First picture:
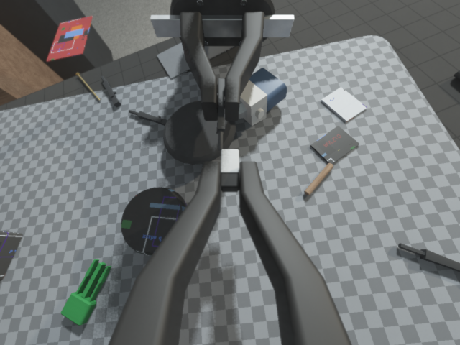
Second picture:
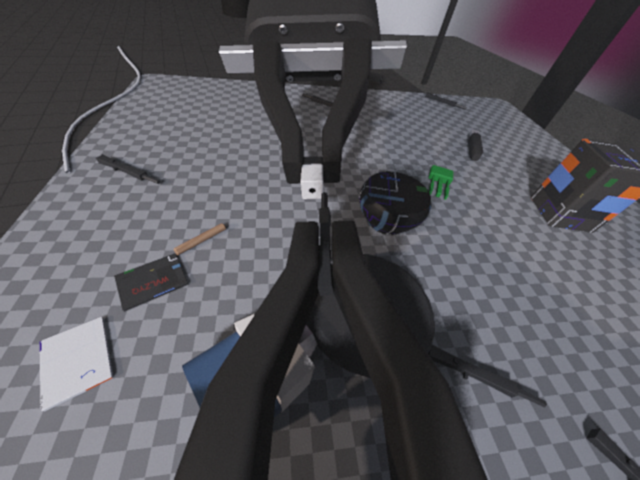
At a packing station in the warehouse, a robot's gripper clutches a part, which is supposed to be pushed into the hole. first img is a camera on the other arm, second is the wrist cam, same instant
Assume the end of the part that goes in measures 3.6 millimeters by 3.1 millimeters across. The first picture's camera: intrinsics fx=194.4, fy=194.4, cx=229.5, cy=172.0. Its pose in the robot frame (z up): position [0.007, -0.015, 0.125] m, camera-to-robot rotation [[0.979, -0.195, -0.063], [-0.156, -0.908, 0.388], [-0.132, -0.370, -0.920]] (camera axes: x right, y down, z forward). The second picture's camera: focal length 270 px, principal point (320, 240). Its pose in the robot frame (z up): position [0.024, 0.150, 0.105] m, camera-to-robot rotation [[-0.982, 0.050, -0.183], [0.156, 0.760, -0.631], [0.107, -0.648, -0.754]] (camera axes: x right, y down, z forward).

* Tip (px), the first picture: (220, 149)
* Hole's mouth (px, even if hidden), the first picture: (230, 153)
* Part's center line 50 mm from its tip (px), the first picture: (221, 88)
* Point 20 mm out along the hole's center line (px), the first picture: (230, 126)
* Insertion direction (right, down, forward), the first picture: [0.00, 0.94, -0.35]
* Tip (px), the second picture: (324, 194)
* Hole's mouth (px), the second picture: (312, 190)
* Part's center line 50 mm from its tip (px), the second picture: (325, 277)
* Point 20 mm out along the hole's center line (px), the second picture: (311, 217)
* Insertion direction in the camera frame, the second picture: [0.00, -0.74, 0.67]
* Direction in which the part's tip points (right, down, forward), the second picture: [0.00, -0.74, 0.67]
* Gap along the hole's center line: 2.8 mm
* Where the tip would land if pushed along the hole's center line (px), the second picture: (324, 190)
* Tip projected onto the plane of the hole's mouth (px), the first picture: (220, 153)
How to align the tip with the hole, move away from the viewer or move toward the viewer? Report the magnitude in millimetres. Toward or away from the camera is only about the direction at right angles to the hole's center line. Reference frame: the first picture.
Toward, 0.6 mm
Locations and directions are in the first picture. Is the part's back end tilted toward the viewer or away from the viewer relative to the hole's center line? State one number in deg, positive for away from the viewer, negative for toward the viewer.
0
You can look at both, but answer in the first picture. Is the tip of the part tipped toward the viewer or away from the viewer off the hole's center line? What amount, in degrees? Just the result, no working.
0°
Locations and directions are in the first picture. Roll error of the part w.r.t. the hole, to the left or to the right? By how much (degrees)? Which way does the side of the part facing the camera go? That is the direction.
Unclear from this view: probably between 7° left and 35° right. I'd look again from closer, or from another side.
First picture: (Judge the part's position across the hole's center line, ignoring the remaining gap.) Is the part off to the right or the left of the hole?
It's off to the left.
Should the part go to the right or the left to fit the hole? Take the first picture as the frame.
It should go to the right.
